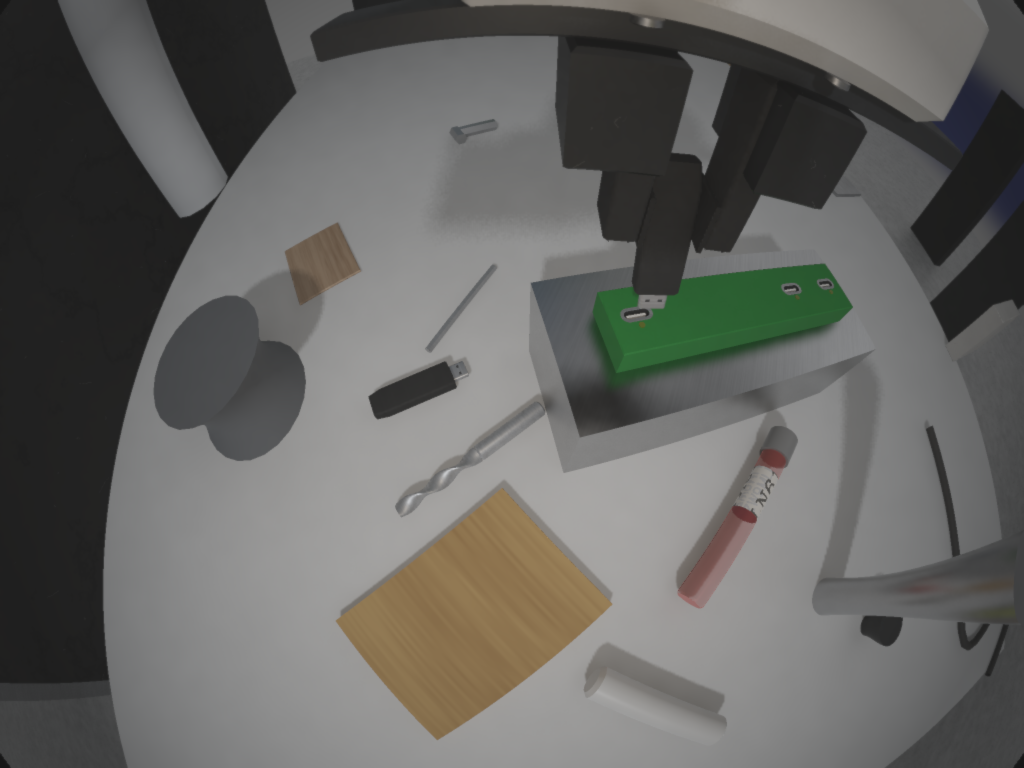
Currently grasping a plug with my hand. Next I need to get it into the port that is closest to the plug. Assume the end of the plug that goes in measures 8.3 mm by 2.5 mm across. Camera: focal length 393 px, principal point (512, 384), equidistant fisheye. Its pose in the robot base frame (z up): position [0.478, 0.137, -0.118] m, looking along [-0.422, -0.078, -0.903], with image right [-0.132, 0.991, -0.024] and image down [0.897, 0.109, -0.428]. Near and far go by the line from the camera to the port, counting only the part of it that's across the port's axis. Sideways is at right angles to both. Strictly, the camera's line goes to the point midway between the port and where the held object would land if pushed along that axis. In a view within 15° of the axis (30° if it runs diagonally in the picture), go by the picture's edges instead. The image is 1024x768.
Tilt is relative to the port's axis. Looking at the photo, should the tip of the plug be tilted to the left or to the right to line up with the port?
To the left.
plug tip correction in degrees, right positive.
-9
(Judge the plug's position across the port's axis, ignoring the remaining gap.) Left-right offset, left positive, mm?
-3.0 mm
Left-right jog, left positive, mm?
3.0 mm
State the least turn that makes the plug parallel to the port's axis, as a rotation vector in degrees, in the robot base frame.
[-6, 9, 0]
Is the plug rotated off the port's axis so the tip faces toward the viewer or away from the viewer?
Toward
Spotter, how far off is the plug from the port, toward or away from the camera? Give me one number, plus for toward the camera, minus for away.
+3.2 mm
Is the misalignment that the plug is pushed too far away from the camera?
No
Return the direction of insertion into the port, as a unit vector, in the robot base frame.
[0.00, 0.00, -1.00]
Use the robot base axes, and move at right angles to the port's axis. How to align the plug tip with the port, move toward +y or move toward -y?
-y
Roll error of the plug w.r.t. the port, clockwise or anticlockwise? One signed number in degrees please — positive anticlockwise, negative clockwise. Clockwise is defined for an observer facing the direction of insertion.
-15
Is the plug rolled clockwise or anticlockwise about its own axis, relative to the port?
Clockwise
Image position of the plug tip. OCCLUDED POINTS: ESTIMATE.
(650, 306)
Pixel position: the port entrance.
(636, 313)
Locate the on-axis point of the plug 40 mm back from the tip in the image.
(673, 180)
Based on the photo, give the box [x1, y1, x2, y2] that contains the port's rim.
[623, 308, 649, 319]
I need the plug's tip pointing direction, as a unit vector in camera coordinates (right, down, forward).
[0.10, 0.58, 0.81]
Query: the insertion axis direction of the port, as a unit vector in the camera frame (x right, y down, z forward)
[0.02, 0.43, 0.90]
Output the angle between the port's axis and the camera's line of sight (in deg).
39°
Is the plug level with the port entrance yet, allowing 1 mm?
No
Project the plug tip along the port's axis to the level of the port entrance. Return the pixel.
(642, 325)
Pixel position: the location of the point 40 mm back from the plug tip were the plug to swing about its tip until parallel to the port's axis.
(695, 197)
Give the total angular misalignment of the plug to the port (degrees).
11°
